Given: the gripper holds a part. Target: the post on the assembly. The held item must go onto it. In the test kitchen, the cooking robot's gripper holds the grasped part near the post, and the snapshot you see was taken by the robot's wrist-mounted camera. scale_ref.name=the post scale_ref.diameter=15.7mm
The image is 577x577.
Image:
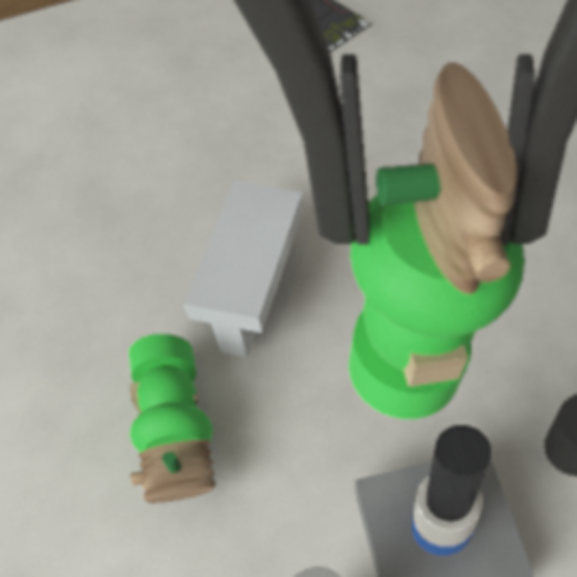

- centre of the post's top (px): (463, 449)
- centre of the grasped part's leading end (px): (404, 369)
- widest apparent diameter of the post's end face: 57 px
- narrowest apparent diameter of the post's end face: 50 px
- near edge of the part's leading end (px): (394, 418)
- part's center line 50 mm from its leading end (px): (456, 194)
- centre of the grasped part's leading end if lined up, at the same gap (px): (488, 356)
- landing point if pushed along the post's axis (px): (397, 461)
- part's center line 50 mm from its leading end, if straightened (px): (420, 182)

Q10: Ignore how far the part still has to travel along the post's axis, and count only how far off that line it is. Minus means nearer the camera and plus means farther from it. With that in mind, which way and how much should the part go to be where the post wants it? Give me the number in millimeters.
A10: +7.1 mm

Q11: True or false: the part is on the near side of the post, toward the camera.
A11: True

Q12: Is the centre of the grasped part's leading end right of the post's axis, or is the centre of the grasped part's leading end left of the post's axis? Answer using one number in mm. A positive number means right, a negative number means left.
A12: -17.1

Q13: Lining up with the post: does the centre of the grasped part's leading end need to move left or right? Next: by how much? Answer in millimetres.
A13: right, 17.1 mm

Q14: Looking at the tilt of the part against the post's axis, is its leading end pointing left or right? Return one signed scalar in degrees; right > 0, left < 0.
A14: -6

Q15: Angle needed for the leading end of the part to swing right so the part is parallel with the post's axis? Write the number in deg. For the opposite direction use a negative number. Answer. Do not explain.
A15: +6
